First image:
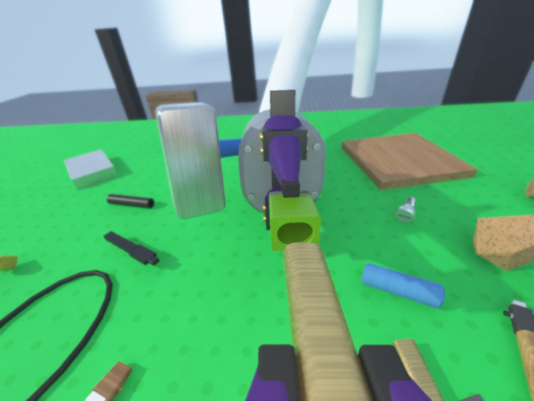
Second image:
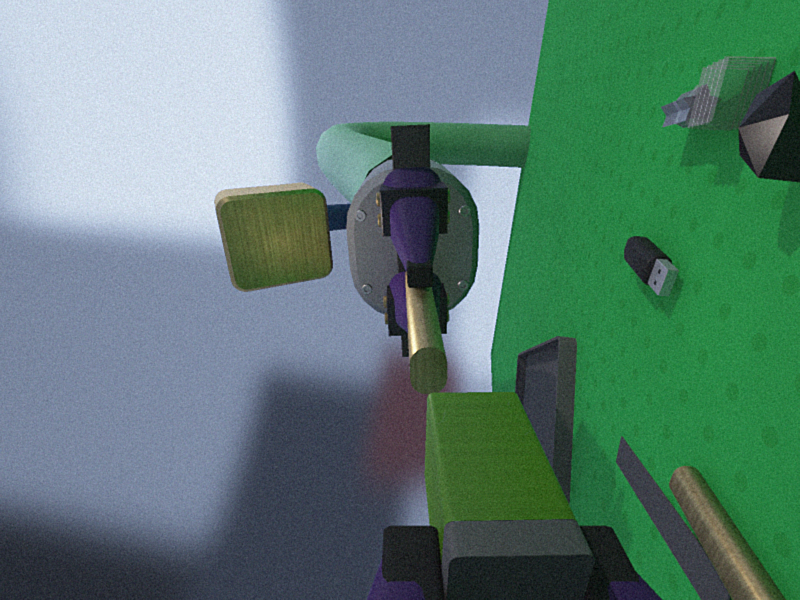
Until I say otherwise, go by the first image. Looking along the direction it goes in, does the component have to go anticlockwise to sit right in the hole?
Yes
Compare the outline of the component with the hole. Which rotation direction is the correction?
Counterclockwise
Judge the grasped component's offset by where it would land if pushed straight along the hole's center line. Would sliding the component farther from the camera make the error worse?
No
